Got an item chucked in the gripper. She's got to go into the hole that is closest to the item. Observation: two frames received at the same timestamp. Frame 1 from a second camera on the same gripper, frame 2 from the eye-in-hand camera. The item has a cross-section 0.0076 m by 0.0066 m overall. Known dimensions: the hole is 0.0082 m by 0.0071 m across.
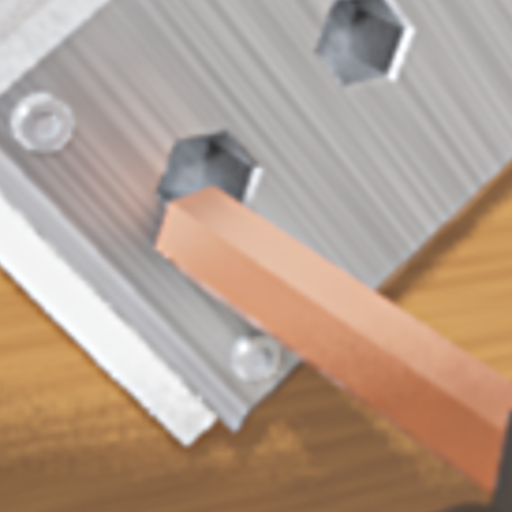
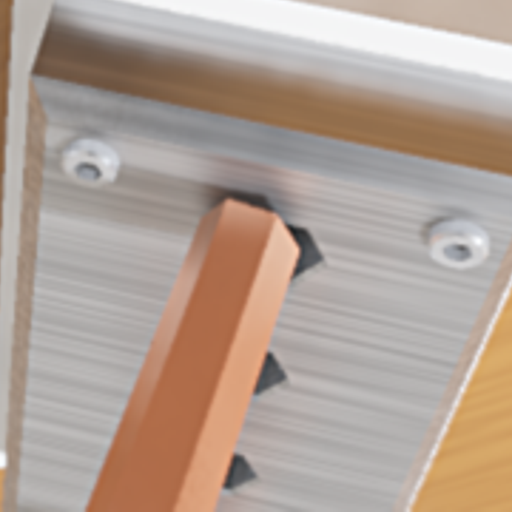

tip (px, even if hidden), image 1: (195, 228)
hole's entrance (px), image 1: (209, 181)
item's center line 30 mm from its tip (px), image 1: (423, 385)
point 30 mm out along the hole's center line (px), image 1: (390, 300)
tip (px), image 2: (251, 228)
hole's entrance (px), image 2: (269, 252)
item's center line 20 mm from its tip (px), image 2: (160, 478)
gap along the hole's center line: 0.7 mm
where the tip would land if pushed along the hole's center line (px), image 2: (252, 221)
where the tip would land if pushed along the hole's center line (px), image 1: (191, 225)

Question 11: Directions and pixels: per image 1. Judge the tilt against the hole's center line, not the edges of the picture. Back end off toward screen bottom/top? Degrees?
Toward screen bottom, 6.7°

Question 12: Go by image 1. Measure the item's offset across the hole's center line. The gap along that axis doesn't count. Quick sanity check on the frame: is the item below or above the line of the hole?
Below

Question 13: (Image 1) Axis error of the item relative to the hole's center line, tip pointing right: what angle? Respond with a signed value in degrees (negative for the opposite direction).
-7.3

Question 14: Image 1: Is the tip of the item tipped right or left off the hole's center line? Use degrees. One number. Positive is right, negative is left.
-7.3

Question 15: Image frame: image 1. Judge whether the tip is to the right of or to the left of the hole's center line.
left

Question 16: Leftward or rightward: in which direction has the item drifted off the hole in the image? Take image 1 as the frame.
Leftward
